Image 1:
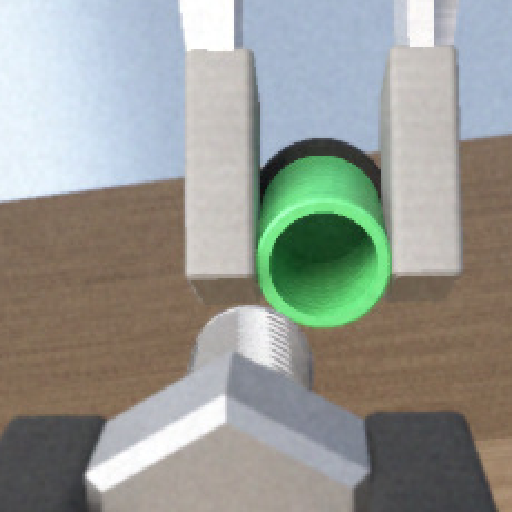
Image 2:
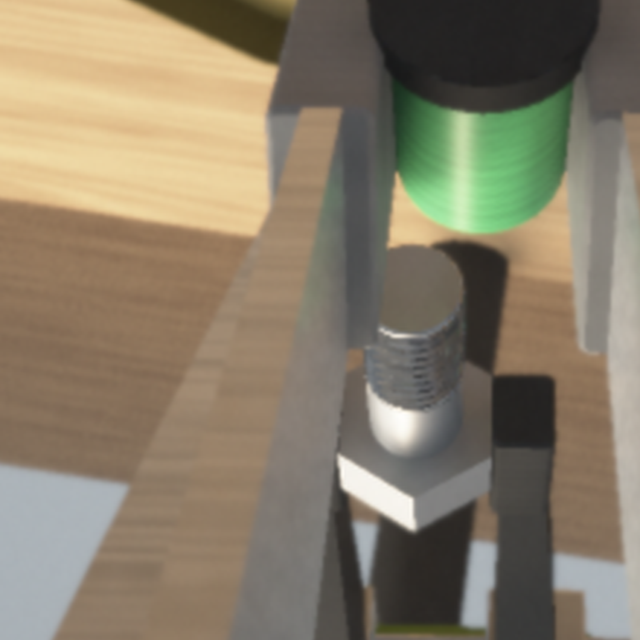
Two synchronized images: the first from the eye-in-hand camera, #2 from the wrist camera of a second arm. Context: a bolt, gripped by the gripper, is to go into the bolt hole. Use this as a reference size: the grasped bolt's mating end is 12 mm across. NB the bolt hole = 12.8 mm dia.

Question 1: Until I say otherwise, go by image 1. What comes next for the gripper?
Swing the bolt's tail end 4° to the far side, pivoting on its tip. Move the bolt 7.4 mm right and 0.9 mm to the near side. Then slide it straight in.
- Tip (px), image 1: (252, 361)
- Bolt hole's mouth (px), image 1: (323, 265)
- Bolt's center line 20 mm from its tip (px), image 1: (243, 436)
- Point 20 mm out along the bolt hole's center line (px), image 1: (327, 324)
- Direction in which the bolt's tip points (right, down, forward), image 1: [0.02, -0.29, 0.96]
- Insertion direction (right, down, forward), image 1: [0.02, -0.35, 0.94]
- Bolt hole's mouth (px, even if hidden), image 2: (481, 159)
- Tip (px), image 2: (410, 287)
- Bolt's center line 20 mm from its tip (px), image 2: (414, 373)
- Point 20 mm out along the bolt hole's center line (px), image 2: (479, 258)
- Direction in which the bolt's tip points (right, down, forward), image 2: [0.01, -0.67, -0.75]
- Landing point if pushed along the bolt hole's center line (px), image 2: (402, 151)
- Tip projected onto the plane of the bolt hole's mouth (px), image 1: (260, 272)
